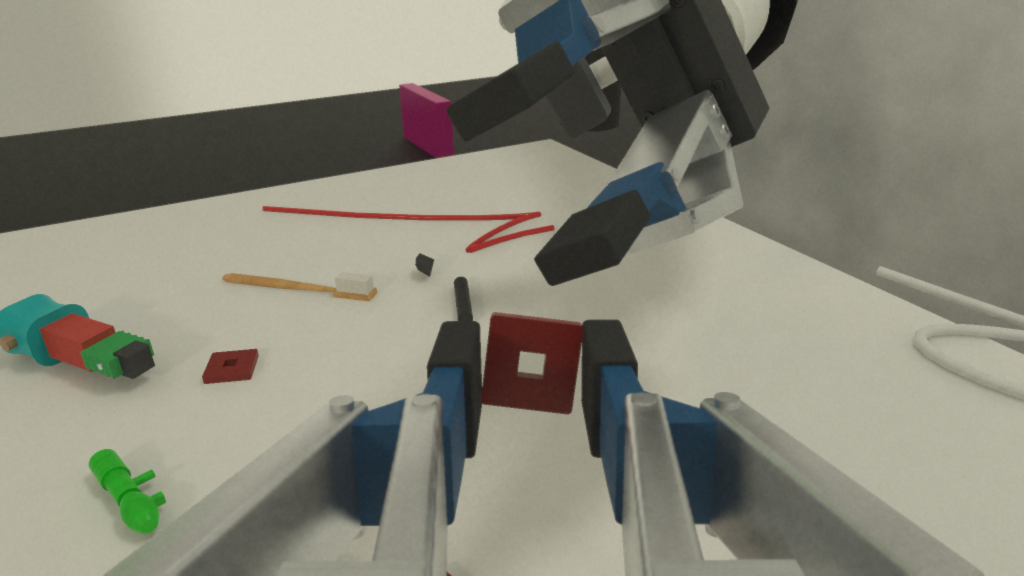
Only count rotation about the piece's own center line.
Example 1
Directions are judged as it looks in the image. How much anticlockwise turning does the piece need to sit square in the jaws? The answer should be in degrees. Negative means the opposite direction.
7.7
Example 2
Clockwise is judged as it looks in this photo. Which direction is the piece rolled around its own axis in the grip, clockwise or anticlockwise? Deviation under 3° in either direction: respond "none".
clockwise
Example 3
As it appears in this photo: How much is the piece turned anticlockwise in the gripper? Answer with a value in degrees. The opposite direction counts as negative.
-7.7
